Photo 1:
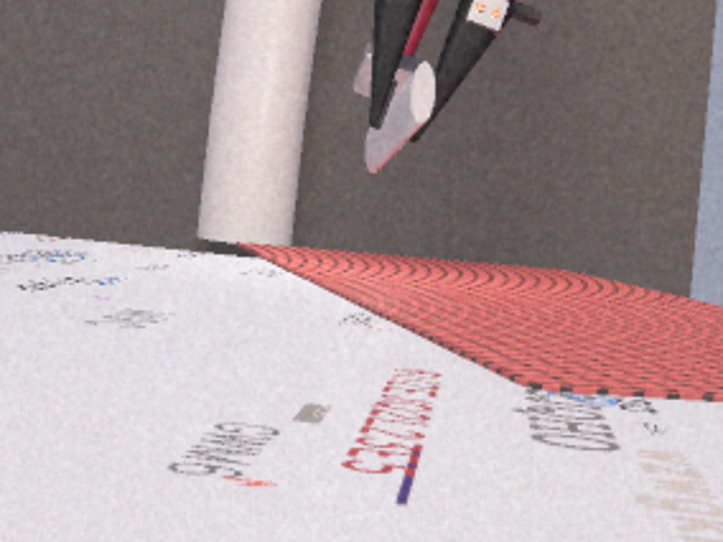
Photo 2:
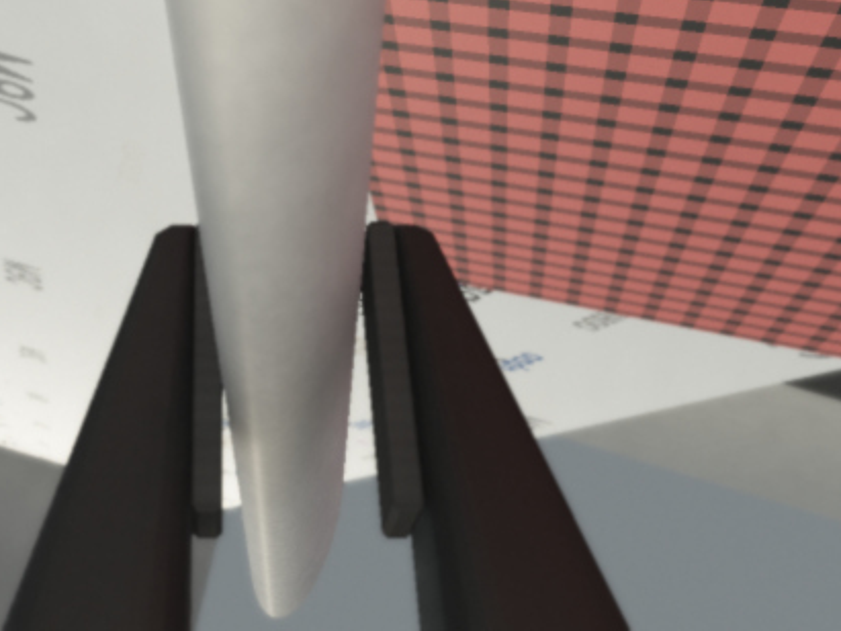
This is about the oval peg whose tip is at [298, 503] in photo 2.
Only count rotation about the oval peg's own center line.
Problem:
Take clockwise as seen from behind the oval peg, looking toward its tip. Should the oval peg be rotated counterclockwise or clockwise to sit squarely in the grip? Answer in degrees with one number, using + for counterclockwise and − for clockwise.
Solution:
+15

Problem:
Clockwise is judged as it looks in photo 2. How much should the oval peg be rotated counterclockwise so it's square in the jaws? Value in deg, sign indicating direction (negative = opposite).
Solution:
+15

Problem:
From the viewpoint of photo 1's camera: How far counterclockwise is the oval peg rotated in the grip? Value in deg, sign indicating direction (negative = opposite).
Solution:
+15
